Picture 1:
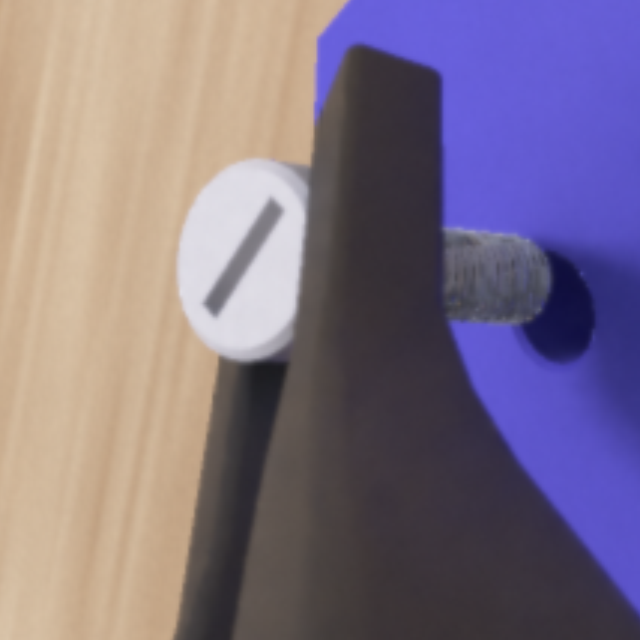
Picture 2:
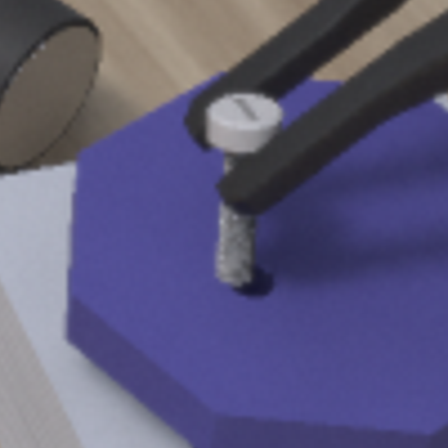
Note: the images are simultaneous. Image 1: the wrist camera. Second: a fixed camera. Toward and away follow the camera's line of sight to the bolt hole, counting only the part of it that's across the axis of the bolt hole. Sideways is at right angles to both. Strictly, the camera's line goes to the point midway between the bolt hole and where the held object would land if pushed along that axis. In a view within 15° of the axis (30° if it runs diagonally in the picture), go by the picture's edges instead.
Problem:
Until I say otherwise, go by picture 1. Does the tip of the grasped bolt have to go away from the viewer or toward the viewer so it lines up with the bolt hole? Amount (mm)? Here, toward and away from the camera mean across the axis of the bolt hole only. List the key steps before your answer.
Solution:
Picture 1: leading end at (517, 280), bolt hole at (550, 310)
Picture 2: leading end at (234, 275), bolt hole at (252, 279)
Let g be the gap along the axis, d the offset away from picture 1's camera, and s the offset downward in picture 1
s ≈ -1.7 mm
In picture 1 it looks 1.1 mm out along the axis: 0.69 g + 0.72 d + 0.01 s = 1.1
In picture 2 it looks 0.1 mm out along the axis: 0.73 g - 0.67 d - 0.17 s = 0.1
Solving: g = 0.6 mm, d = 1.0 mm
Answer: toward, 1.0 mm
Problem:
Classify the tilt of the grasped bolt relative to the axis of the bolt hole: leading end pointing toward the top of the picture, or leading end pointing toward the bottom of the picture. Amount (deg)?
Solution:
down, 10°
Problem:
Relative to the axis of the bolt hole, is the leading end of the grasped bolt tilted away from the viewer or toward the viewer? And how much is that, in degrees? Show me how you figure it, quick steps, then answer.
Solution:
Leading end at (517, 280)
10 mm back along its center line: (387, 269)
If it were straight, that would be at (358, 321)
The difference has a component of 32.9 px toward the viewer
At about 15.78 px/mm, that's 32.9 / 15.78 = 2.1 mm
Its rear end leans asin(2.1 / 10) = 12° that way, so its leading end points away from the viewer
Answer: away, 12°
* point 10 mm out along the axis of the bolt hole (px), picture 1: (393, 354)
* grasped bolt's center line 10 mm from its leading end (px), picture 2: (240, 190)
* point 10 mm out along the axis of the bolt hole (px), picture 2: (266, 210)
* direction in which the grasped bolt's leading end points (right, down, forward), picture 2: [0.02, 0.81, 0.58]
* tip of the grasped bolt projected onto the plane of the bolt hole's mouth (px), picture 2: (234, 279)
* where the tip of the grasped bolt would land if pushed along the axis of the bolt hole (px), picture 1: (526, 277)
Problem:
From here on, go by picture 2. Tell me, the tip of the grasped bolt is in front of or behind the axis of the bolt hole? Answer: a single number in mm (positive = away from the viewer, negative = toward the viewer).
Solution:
-0.5
